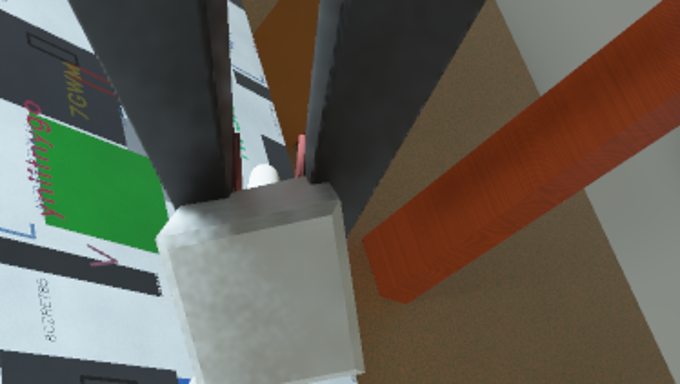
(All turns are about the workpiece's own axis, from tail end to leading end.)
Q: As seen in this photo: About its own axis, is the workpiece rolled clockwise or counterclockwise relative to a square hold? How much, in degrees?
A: 13° counterclockwise

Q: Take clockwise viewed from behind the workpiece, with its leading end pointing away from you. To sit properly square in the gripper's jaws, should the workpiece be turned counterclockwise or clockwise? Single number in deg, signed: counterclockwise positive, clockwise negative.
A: -13

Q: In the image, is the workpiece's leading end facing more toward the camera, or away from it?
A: Away
